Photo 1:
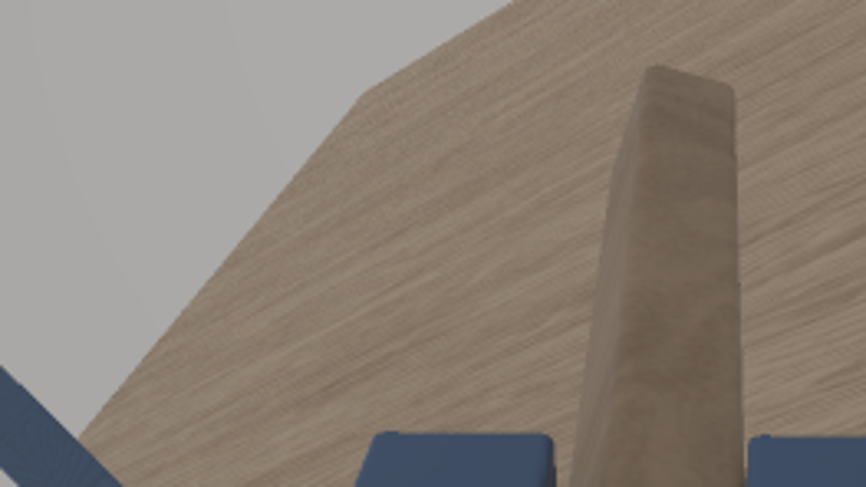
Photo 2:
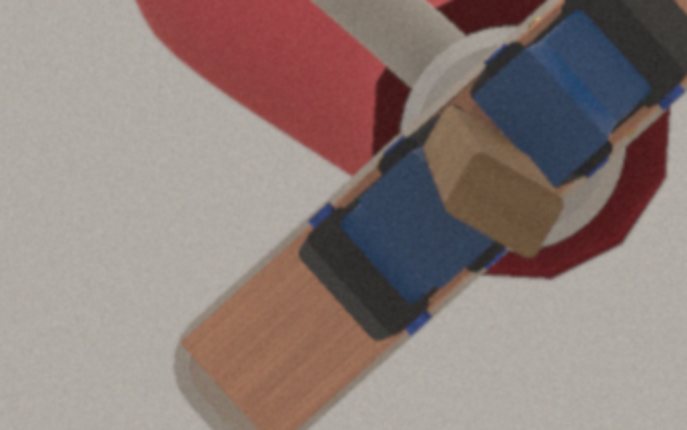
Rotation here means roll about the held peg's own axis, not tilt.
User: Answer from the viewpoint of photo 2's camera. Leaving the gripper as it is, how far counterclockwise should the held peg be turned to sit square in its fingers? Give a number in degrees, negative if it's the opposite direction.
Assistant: -18
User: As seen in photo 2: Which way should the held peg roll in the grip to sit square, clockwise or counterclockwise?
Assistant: clockwise
